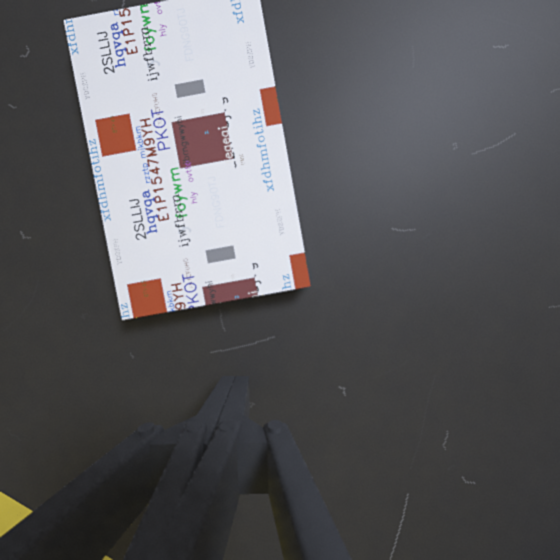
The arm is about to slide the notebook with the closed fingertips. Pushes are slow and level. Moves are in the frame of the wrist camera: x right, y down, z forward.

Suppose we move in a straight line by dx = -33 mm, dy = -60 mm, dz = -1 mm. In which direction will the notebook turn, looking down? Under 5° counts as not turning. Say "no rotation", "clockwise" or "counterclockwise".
clockwise

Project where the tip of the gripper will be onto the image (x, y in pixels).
(165, 267)

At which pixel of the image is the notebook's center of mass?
(193, 160)

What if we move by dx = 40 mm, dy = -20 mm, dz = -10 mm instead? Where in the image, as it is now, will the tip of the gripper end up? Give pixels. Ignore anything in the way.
(321, 358)
